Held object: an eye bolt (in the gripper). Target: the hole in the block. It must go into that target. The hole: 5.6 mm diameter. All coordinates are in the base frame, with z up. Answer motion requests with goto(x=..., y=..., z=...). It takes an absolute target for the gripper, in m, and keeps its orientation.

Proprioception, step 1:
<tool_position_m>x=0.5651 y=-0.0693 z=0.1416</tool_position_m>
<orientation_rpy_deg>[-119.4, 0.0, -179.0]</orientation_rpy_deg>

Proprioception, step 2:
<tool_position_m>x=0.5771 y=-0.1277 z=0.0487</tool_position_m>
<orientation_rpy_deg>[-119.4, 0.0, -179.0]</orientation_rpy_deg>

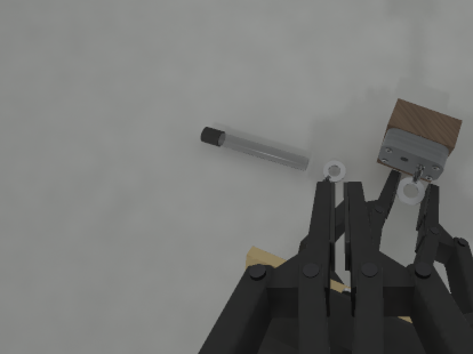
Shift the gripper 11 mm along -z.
goto(x=0.5771, y=-0.1277, z=0.0377)
